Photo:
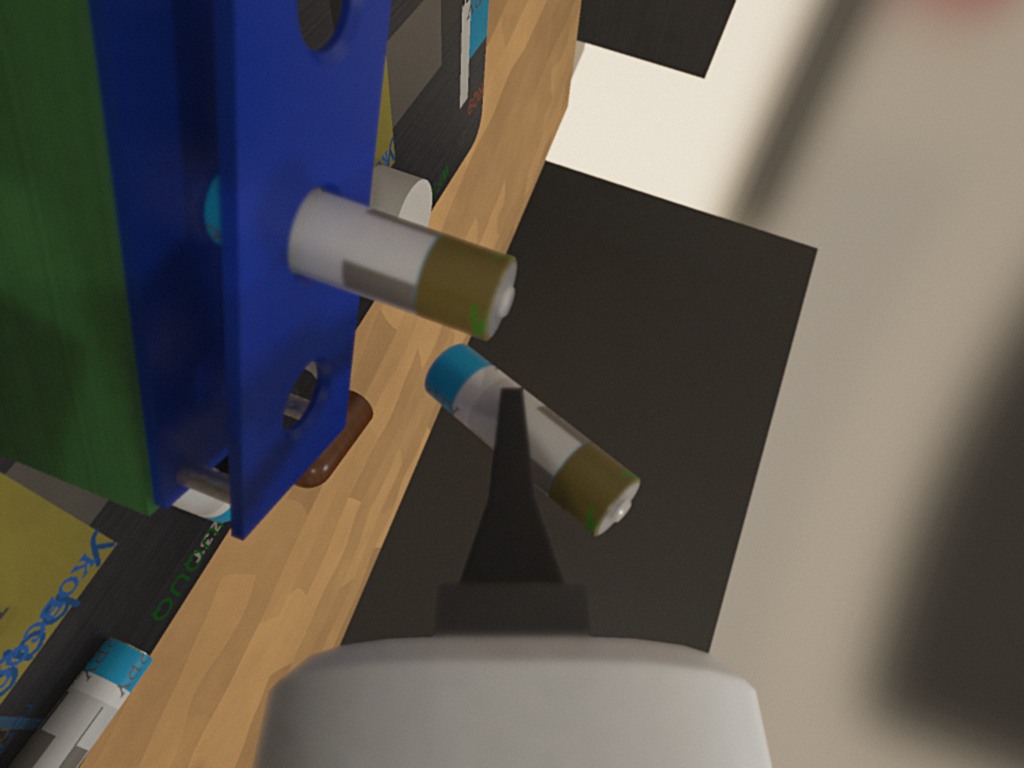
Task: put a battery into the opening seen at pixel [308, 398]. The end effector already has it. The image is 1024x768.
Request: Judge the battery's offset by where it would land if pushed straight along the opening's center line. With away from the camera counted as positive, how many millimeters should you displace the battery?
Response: -18.7 mm
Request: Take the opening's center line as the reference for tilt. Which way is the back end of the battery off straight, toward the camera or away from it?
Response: Toward the camera, by 18°.
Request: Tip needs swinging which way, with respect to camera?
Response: Toward the camera.
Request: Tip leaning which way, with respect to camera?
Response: Away from the camera.
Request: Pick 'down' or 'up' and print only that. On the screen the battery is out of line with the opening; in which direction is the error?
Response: up
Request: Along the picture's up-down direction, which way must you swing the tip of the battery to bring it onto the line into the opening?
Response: Downward
